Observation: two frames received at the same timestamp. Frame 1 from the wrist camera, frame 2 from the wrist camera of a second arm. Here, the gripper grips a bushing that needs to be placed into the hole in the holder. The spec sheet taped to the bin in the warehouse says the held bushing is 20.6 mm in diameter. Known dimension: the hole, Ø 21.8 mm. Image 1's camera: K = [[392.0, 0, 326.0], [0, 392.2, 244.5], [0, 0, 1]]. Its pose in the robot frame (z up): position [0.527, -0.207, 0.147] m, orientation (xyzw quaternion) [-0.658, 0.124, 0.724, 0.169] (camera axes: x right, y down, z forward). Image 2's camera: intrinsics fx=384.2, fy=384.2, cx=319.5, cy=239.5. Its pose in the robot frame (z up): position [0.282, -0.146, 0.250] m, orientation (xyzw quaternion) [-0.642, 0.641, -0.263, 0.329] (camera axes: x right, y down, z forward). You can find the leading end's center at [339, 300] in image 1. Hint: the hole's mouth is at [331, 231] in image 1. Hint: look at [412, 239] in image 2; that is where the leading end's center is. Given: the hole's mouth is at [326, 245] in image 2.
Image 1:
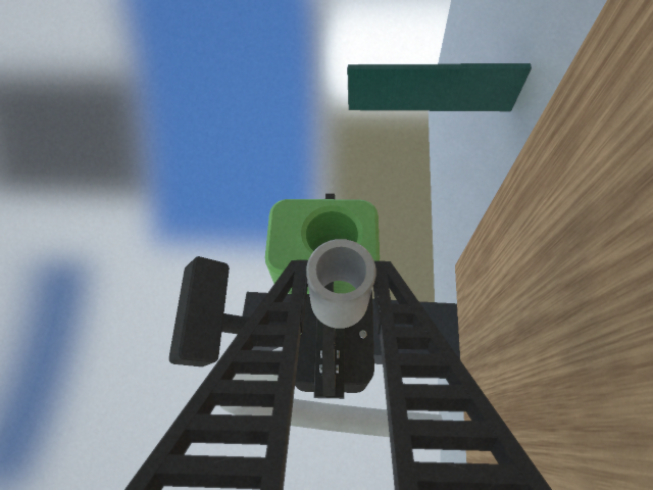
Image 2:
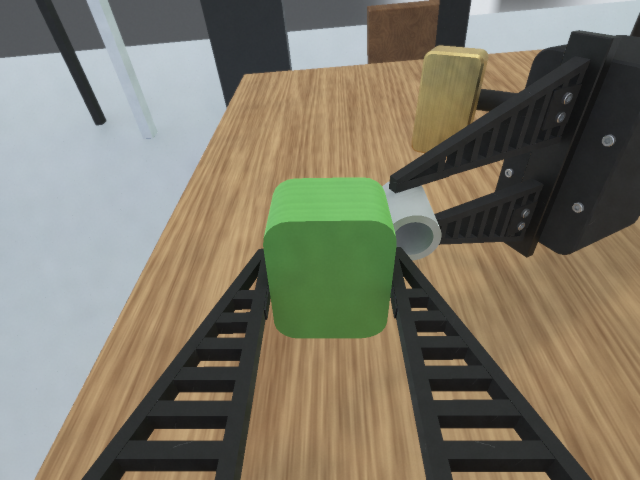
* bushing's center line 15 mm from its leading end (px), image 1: [340, 285]
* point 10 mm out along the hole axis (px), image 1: [331, 220]
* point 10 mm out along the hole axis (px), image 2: [326, 228]
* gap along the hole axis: 7.3 mm
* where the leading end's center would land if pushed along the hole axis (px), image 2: [416, 251]
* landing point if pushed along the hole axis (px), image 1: [339, 305]
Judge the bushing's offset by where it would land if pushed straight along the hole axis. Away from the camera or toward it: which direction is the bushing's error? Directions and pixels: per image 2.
Away from the camera.
